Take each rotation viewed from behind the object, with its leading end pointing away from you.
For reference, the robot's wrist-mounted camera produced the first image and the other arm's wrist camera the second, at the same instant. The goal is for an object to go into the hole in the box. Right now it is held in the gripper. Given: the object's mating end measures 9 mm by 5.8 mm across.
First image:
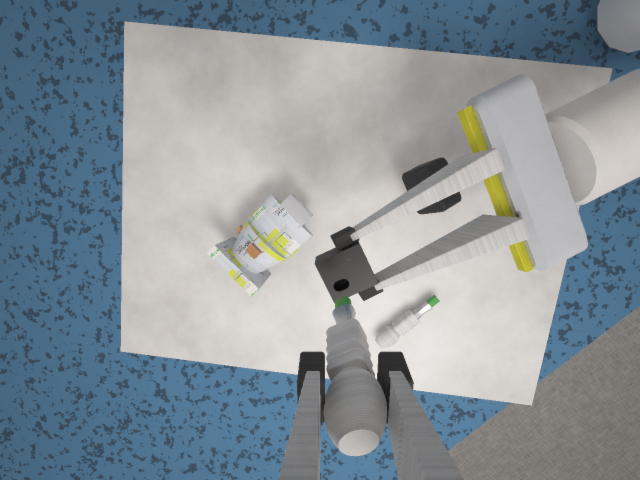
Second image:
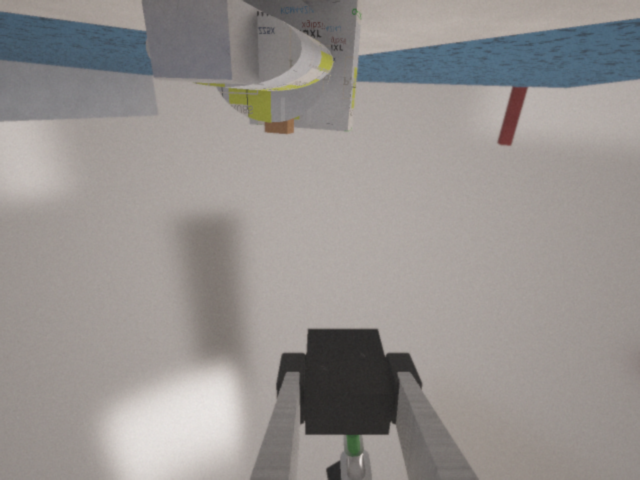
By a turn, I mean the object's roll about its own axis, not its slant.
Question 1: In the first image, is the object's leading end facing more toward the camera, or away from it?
away

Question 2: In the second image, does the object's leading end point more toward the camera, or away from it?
toward

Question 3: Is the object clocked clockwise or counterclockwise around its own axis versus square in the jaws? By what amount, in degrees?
26° counterclockwise

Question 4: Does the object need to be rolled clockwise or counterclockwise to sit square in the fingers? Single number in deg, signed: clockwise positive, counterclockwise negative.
+26
